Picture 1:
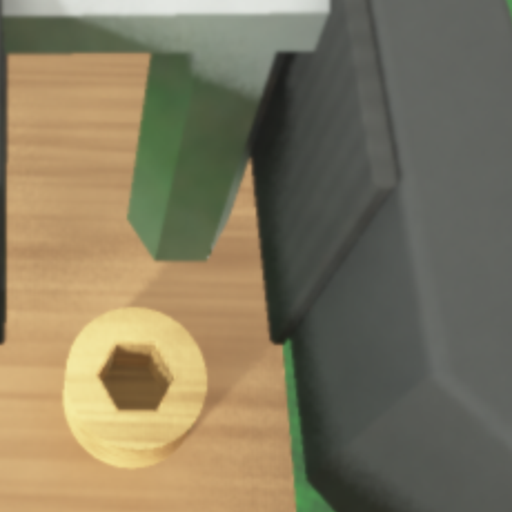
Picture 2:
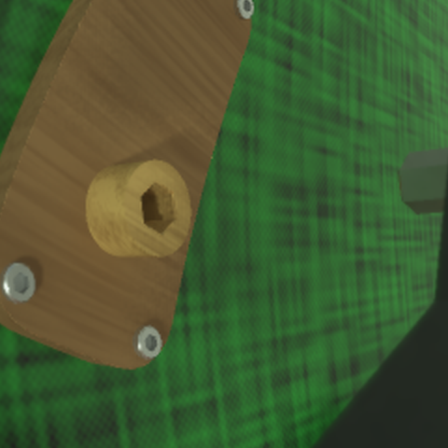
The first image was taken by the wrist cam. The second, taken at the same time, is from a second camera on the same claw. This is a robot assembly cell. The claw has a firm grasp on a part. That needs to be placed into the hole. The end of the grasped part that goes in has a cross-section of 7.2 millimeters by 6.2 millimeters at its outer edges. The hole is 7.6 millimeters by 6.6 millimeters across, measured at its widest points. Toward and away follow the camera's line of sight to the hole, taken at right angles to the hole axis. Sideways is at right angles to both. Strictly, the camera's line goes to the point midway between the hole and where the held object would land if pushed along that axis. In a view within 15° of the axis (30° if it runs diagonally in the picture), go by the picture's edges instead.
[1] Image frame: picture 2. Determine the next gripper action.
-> It's lined up and straight, so slide it straight in.
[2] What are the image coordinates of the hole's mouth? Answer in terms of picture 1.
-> (136, 376)
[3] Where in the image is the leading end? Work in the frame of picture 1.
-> (177, 220)
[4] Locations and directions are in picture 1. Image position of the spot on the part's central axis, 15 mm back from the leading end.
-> (199, 128)
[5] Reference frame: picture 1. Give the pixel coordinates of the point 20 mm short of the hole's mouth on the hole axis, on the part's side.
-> (155, 316)
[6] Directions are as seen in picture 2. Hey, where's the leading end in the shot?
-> (409, 183)
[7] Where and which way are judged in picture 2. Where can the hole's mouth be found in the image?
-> (159, 208)
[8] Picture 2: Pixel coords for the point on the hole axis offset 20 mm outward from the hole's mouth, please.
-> (262, 200)
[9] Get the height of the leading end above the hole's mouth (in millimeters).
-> 42 mm
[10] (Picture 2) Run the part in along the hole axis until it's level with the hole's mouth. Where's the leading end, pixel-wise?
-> (157, 205)
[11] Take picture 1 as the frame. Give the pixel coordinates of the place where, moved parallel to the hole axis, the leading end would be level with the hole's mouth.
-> (130, 374)
